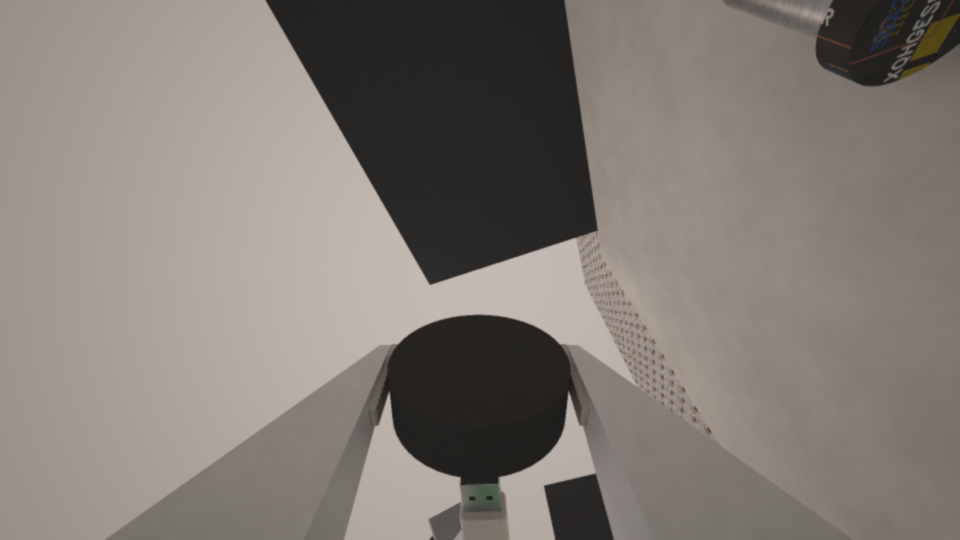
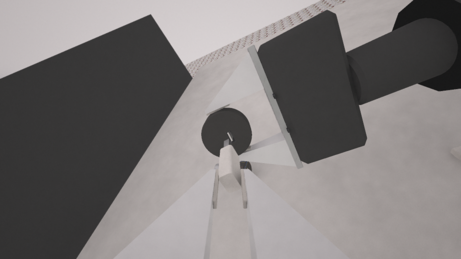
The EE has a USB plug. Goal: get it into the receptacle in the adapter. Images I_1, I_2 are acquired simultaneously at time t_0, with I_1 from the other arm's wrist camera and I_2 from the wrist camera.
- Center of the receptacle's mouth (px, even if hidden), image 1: [487, 412]
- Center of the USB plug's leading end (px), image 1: [479, 478]
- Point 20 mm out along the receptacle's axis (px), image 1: [486, 465]
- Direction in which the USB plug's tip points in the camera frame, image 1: [-0.09, -0.93, -0.36]
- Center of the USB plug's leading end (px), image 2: [229, 145]
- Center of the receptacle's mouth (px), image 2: [230, 136]
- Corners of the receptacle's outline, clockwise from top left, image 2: [225, 132], [230, 130], [235, 141], [231, 143]
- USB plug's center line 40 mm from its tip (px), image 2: [230, 179]
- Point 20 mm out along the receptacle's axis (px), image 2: [230, 145]
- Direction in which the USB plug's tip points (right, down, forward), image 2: [-0.01, -0.41, 0.91]
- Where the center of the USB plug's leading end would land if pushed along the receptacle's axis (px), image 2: [230, 134]
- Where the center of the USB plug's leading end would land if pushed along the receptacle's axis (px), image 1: [479, 414]
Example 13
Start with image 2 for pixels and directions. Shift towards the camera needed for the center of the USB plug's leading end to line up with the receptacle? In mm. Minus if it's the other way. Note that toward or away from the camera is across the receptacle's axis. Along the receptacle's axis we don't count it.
-2
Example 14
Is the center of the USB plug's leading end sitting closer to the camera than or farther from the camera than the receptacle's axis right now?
Closer
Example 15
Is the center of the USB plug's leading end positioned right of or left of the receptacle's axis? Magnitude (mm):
Left, 1 mm
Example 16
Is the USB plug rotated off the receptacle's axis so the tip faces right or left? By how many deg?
Left, 2°
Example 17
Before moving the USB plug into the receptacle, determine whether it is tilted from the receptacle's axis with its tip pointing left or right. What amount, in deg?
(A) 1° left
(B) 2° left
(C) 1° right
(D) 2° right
B
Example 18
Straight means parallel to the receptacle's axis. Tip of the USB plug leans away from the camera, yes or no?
No
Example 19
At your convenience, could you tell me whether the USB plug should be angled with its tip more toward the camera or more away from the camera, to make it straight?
Away
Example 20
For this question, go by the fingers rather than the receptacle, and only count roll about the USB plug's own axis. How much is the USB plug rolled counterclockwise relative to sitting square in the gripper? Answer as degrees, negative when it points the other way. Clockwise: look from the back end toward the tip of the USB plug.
28
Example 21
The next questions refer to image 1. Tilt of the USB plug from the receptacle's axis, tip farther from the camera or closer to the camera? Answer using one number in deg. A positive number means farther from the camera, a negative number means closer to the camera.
-1
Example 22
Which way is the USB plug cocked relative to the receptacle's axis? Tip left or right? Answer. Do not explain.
Left
